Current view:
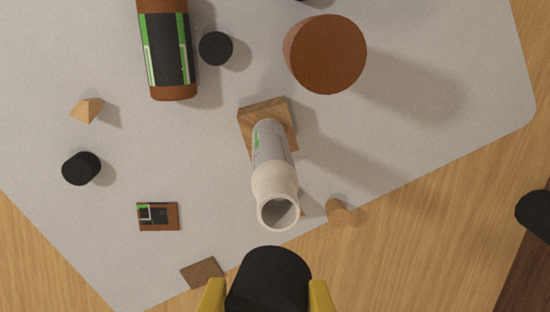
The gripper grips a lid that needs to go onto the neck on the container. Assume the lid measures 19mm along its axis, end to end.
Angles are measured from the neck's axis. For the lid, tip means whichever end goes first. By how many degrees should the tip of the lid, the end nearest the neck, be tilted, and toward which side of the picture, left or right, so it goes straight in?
15° to the left
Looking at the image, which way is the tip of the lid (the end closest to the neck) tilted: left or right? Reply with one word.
right
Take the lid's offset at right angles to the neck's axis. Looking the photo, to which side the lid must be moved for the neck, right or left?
Right
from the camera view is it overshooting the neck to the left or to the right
to the left
